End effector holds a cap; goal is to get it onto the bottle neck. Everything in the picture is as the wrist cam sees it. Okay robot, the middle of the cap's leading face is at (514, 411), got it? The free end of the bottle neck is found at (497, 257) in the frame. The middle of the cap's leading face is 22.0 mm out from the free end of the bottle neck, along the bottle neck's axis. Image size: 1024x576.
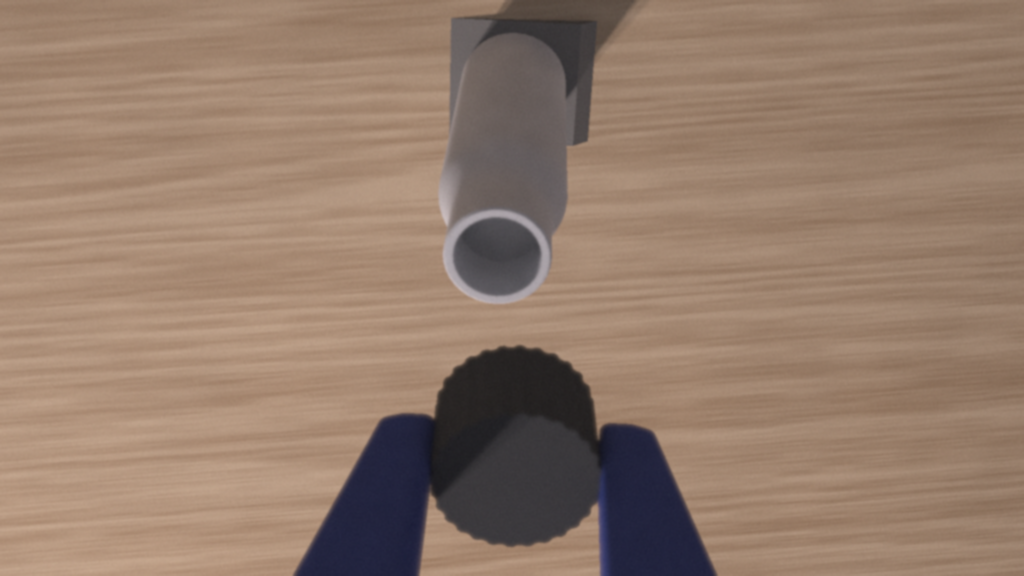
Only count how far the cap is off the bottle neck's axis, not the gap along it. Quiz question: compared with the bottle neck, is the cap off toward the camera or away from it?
Away from it

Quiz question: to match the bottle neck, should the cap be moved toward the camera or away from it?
Toward it

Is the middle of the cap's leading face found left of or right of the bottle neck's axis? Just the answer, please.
Right

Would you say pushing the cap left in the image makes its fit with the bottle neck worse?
No

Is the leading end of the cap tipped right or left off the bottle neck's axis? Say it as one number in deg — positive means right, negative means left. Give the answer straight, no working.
-2

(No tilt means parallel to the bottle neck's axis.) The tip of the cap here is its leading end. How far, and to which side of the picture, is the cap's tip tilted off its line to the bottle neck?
2° to the left
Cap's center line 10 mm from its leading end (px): (515, 460)
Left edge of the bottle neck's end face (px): (442, 253)
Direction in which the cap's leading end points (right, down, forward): [-0.01, -0.51, 0.86]
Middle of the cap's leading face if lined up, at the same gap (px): (489, 339)
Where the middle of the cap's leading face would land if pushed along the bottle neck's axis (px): (519, 323)
